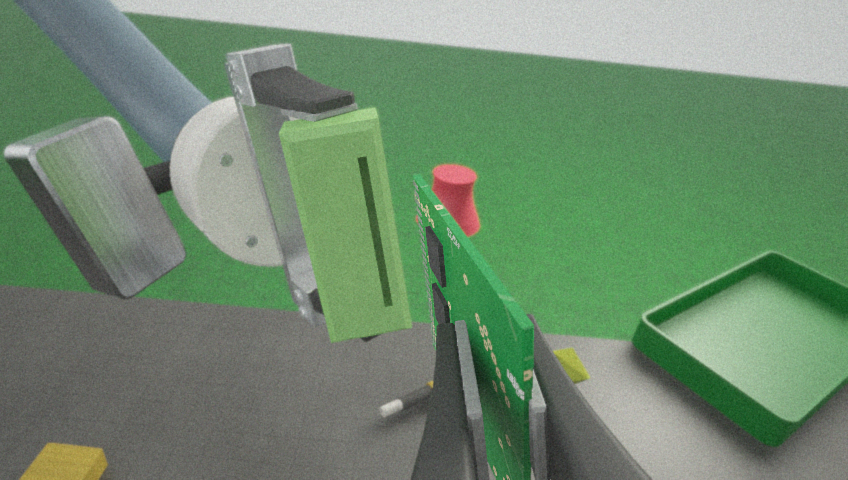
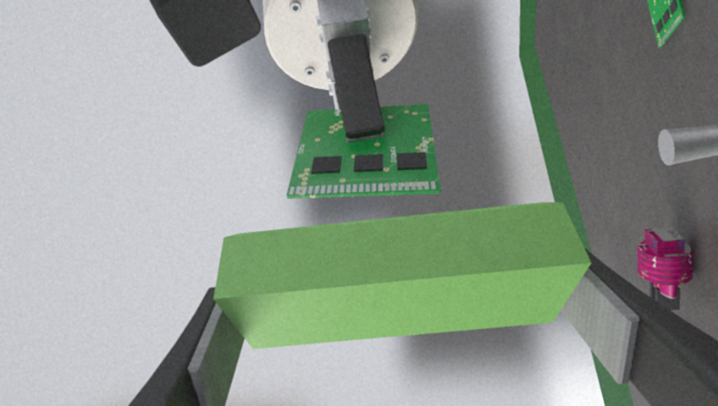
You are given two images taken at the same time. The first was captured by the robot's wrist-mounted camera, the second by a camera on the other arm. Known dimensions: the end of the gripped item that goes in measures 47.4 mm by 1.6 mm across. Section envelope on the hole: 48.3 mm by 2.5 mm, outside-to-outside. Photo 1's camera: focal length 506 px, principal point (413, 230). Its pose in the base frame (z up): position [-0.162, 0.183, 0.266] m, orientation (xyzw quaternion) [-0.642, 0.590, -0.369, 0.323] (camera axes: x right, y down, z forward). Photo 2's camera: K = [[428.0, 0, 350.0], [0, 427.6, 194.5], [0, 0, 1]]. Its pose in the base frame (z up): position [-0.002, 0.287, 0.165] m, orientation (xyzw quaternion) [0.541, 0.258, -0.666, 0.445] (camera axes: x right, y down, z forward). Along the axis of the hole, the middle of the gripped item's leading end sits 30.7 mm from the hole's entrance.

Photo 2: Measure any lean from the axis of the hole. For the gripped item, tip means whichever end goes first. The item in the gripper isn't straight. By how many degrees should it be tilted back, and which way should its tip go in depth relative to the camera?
8°, tip away from the camera
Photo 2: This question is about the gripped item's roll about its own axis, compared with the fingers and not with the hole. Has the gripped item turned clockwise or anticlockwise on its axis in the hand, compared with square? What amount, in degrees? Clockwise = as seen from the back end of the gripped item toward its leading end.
Clockwise, 1 deg
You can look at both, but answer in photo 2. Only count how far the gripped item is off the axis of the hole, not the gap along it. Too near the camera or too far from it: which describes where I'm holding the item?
Too far from it.
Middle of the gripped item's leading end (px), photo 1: (426, 267)
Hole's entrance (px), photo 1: (376, 237)
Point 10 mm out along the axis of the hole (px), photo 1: (378, 253)
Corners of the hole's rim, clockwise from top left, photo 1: (357, 157), (366, 156), (392, 305), (384, 307)
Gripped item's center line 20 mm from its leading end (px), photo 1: (457, 322)
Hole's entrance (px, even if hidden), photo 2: (387, 262)
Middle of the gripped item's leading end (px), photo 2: (362, 194)
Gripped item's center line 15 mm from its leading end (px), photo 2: (363, 164)
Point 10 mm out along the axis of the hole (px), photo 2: (383, 228)
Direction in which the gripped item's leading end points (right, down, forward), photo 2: [-0.06, 0.68, -0.73]
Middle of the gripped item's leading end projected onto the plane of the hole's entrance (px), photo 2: (370, 284)
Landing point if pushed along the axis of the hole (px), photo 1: (410, 215)
